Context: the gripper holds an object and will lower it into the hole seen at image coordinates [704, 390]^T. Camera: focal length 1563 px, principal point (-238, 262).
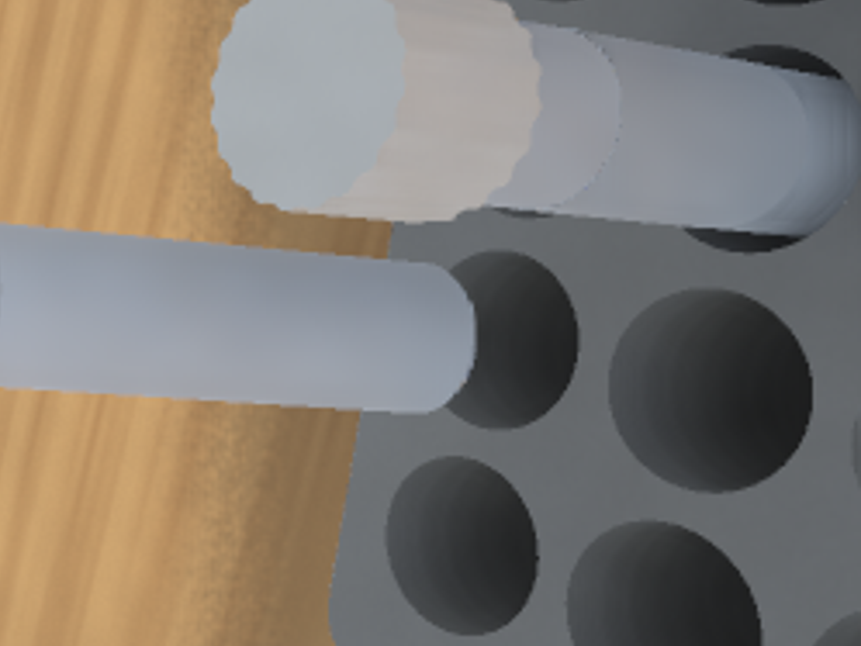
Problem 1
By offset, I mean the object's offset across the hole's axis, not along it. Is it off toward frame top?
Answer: Yes
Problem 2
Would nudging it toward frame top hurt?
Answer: Yes
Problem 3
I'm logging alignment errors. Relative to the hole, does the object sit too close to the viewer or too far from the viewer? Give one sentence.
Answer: It sits too far from the viewer.
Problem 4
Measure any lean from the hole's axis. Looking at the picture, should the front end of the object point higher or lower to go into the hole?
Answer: higher
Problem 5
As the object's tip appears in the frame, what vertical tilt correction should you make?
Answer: Tip tilted up
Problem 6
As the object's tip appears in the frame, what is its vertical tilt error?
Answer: Tip tilted down
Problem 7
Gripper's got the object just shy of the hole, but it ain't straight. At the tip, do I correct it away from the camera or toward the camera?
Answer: Away
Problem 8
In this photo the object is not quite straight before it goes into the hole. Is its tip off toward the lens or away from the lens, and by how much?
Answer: Toward the lens, 11°
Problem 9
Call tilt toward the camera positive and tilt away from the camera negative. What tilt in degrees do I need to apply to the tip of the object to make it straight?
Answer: -11°
